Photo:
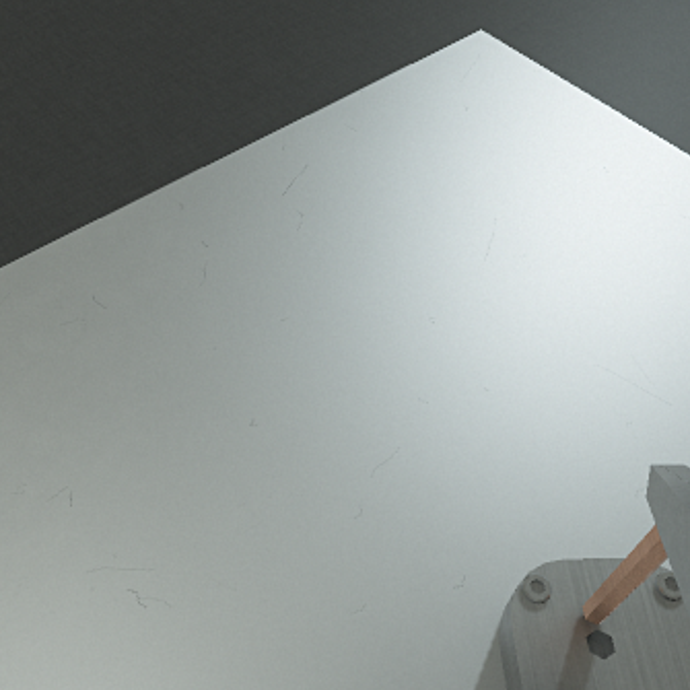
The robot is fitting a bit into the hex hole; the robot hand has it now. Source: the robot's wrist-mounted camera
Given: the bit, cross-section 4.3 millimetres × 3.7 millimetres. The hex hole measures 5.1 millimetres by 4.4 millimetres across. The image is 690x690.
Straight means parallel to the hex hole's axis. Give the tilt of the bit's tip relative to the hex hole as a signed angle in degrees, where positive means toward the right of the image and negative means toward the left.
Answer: -2°
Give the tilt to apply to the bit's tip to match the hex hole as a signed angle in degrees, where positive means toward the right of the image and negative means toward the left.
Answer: +2°
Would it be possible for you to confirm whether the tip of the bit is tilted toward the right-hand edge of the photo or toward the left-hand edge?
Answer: It is tilted toward the left-hand edge.
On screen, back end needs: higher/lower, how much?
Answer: Lower, 2°
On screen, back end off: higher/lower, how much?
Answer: Higher, 2°
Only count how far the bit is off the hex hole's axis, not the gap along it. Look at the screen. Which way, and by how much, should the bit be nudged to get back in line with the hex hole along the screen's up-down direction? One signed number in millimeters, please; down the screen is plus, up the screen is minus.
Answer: +4.9 mm
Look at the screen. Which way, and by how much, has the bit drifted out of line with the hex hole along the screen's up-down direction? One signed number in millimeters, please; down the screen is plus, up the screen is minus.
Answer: -4.9 mm
